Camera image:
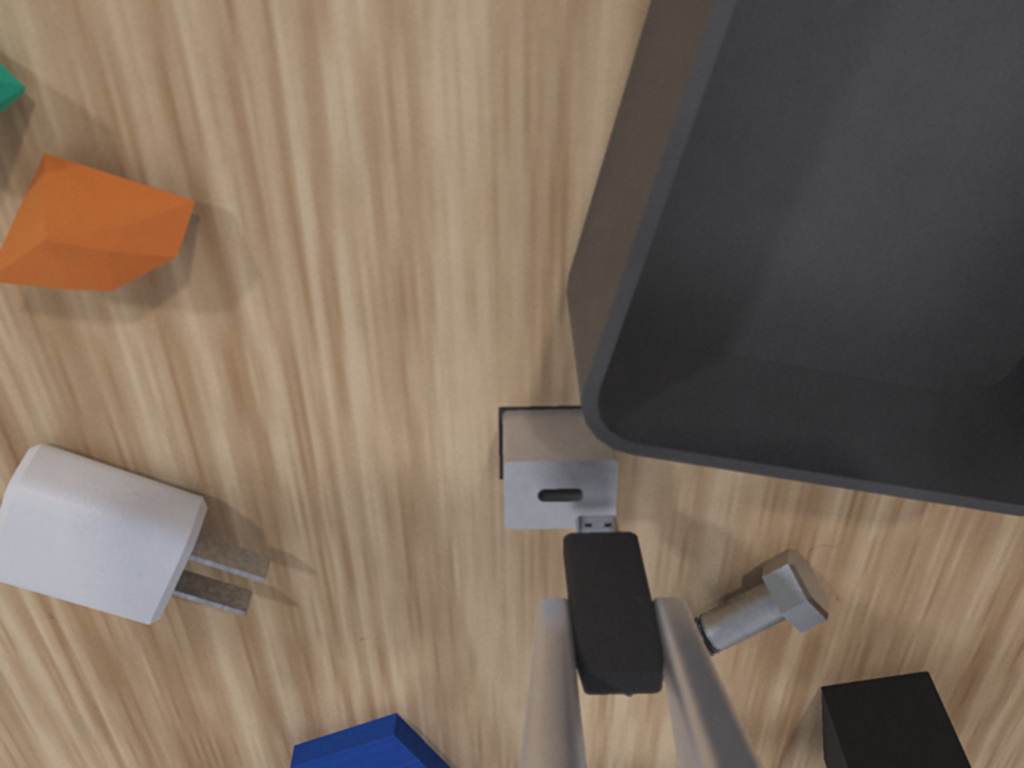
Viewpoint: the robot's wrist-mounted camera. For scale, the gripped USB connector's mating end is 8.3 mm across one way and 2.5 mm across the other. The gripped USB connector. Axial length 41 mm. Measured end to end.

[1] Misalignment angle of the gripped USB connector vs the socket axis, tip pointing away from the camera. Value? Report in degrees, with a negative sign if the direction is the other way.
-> 0
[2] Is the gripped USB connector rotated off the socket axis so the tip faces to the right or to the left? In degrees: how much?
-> 0 degrees
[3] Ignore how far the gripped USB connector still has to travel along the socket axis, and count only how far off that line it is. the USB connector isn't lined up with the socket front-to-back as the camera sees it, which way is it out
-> back, away from the camera
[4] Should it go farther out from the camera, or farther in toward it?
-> Farther in toward the camera, 5.2 mm.
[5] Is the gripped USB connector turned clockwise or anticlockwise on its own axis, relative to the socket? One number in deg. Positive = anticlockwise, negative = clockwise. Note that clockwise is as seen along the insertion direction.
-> 0
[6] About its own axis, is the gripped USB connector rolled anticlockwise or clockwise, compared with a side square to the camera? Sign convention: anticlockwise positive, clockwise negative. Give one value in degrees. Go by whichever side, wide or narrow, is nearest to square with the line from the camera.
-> -10
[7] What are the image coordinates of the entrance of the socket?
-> (560, 495)
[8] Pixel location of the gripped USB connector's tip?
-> (596, 519)
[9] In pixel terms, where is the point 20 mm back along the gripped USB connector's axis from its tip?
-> (607, 590)
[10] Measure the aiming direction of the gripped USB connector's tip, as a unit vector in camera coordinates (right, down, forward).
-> [-0.02, -0.48, 0.88]
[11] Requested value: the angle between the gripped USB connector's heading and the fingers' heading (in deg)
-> 1
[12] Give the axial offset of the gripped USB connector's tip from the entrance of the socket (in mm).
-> 2.2
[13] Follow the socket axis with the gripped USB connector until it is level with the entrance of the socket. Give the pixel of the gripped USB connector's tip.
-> (594, 512)
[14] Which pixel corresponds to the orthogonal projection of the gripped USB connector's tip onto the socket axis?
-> (561, 502)
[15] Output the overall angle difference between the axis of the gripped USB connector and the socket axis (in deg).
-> 0
